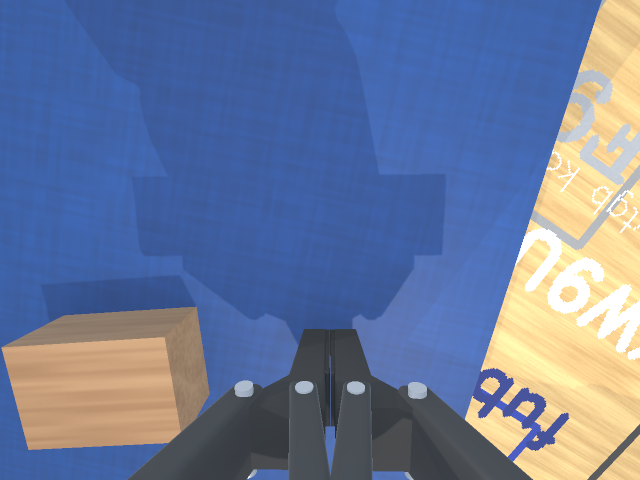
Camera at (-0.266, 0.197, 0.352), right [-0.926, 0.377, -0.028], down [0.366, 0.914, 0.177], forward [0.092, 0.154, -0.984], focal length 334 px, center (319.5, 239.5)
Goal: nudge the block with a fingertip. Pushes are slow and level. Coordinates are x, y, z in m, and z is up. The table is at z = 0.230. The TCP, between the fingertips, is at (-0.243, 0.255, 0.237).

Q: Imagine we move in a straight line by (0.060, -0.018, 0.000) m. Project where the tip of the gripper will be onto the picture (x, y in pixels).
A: (165, 362)

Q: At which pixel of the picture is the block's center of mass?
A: (118, 373)

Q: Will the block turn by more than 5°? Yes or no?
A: No
